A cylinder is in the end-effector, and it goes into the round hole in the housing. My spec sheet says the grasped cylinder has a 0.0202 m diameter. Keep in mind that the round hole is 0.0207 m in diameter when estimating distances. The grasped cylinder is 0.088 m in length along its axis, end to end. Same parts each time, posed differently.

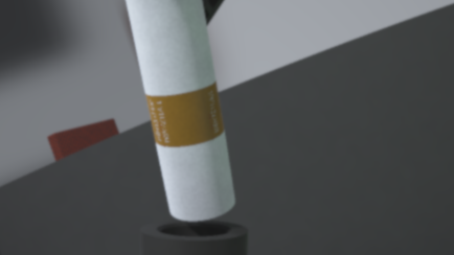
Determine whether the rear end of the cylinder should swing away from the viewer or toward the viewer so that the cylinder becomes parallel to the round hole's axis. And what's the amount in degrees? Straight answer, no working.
18 deg away
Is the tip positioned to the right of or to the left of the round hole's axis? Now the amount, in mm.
2.4 mm right
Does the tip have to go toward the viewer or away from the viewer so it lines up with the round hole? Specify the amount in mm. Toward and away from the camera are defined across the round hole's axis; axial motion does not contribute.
6.5 mm toward
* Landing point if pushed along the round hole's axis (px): (202, 225)

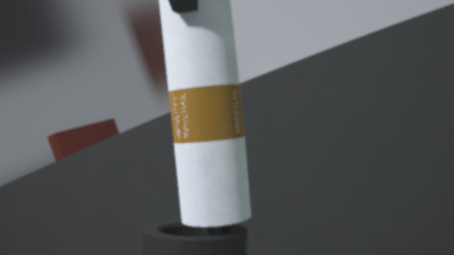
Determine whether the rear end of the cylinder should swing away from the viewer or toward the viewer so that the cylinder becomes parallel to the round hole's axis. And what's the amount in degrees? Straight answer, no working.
2 deg away
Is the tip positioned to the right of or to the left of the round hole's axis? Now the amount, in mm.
6.5 mm right
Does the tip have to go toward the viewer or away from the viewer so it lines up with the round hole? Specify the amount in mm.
1.9 mm away
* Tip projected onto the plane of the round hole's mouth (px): (216, 230)

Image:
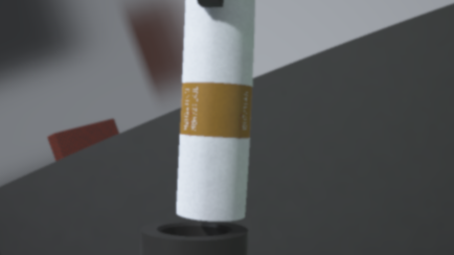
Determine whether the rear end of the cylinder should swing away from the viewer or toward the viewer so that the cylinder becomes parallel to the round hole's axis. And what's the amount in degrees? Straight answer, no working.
2 deg away
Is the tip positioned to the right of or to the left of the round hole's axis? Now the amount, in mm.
4.8 mm right
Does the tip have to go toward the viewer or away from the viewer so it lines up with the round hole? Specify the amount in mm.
0.2 mm away
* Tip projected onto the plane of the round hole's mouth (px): (210, 229)

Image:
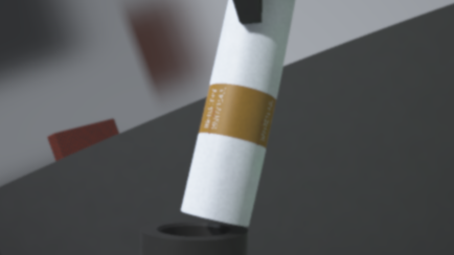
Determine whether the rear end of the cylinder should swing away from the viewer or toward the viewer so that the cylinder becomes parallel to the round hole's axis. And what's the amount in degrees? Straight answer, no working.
7 deg toward
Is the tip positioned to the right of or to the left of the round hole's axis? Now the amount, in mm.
6.0 mm right
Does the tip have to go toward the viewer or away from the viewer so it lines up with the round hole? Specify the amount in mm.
1.8 mm away
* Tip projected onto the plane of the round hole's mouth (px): (214, 230)

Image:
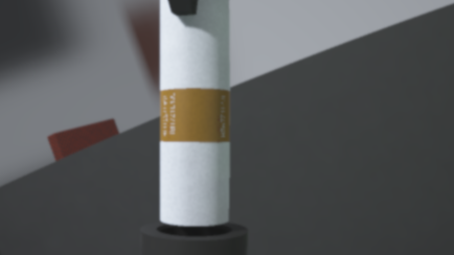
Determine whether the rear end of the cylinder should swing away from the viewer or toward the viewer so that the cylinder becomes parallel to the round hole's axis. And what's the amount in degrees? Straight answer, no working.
0 deg
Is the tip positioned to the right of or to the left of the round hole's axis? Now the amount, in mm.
0.0 mm
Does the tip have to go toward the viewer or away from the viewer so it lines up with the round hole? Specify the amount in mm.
0.0 mm
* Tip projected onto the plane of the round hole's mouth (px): (194, 229)

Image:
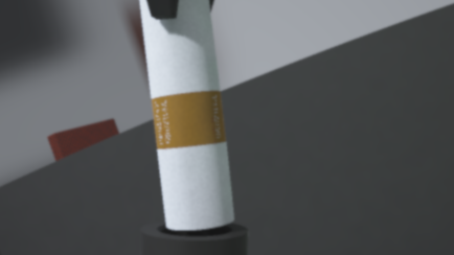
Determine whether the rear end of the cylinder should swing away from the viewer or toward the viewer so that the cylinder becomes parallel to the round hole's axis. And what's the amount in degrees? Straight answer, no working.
1 deg away
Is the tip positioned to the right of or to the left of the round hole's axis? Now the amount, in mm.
1.8 mm right
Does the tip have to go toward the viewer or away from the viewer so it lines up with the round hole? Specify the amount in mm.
0.6 mm toward
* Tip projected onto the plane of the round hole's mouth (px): (200, 228)
